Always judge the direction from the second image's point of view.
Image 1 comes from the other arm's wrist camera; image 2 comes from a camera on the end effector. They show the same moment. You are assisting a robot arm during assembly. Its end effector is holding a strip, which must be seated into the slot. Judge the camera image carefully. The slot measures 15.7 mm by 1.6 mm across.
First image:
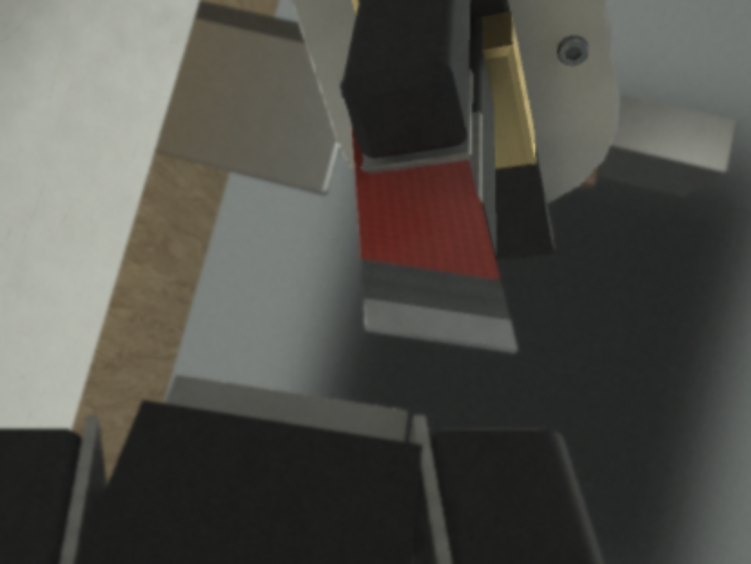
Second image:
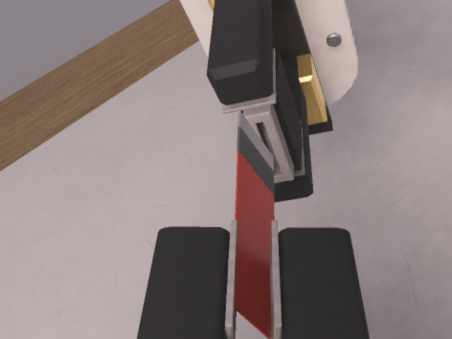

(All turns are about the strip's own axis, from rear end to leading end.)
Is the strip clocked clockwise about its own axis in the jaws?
No

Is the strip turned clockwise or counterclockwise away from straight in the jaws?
Counterclockwise

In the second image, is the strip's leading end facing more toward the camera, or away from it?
Away
